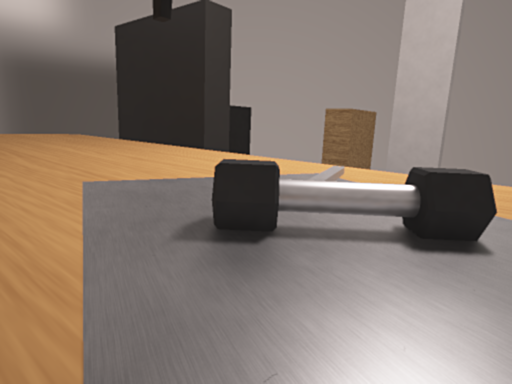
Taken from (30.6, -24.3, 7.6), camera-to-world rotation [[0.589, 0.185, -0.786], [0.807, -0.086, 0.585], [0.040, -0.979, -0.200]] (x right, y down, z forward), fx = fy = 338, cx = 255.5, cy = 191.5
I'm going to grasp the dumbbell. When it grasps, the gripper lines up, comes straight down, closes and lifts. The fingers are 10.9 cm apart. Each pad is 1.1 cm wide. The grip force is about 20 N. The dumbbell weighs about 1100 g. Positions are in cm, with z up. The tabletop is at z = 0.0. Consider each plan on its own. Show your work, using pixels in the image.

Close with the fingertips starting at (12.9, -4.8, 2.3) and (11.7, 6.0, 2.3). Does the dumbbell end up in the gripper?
Open fingertips: (322, 195) and (388, 182)
Their height above the table: 2.3 cm
Way in: a finger hits the dumbbell at (322, 181).
Answer: No

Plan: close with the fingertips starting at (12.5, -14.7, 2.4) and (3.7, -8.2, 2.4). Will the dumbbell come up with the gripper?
Open fingertips: (205, 206) and (223, 178)
Their height above the table: 2.4 cm
Way in: clear.
The fingers overlap it by 2.4 cm from their tips.
They meet a corner or a slope.
That's too steep for friction to hold.
Answer: No.

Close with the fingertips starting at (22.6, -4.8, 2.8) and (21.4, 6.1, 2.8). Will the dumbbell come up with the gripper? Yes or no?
Open fingertips: (452, 220) and (501, 197)
Their height above the table: 2.8 cm
Way in: clear.
The fingers overlap it by 2.0 cm from their tips.
They meet a corner or a slope.
That's too steep for friction to hold.
Answer: No

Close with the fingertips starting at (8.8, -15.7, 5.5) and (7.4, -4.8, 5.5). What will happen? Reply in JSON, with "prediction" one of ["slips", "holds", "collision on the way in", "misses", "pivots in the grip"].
Open fingertips: (167, 151) and (278, 148)
Their height above the table: 5.5 cm
Way in: clear.
Between the pads: nothing. They close 0.7 cm short of it.
Answer: {"prediction": "misses"}
